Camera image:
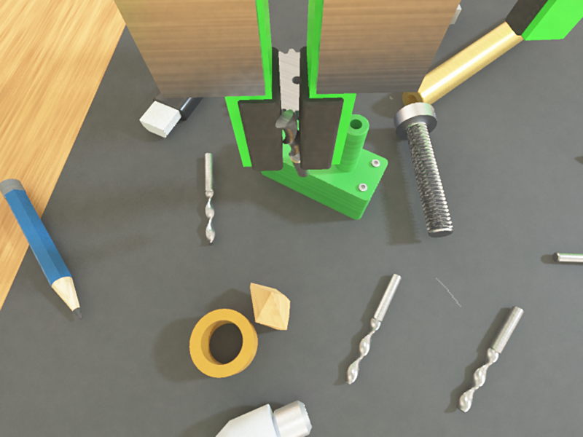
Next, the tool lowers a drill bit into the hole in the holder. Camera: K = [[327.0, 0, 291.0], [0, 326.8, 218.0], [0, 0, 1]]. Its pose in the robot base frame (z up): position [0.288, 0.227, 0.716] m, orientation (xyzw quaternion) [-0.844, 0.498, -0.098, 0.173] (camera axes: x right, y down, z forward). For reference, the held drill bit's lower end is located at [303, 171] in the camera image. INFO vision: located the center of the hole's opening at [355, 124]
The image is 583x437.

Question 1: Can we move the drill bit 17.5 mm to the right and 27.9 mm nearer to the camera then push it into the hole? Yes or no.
No. That move goes the wrong way. Tilt the drill bit's top 2 degrees to the right and 20 degrees further from the camera, pivoting on its leading end. Shift the drill bit 17.5 mm to the right and 27.9 mm further from the camera. Then guide it straight in.
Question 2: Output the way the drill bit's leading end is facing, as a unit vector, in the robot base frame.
[0.34, 0.07, -0.94]
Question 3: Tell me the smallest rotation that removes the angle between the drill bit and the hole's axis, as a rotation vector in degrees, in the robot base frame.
[-4, 20, 0]
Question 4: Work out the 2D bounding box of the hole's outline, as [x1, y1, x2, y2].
[349, 119, 362, 129]
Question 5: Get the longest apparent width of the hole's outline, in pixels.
13
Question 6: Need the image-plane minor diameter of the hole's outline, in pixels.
10
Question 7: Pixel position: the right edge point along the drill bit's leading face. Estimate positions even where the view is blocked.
[308, 172]
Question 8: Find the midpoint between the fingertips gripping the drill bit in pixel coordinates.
[291, 145]
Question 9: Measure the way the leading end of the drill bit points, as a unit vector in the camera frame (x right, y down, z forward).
[0.11, 0.06, 0.99]
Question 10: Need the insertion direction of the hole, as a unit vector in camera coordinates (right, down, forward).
[0.01, 0.39, 0.92]
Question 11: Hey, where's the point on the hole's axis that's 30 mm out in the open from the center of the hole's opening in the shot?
[371, 65]
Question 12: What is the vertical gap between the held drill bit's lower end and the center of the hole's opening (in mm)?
2.3
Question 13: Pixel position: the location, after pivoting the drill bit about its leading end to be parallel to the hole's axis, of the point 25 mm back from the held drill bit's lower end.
[305, 129]
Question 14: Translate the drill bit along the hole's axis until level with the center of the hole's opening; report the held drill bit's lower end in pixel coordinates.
[303, 174]
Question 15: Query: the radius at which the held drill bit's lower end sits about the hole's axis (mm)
32.9
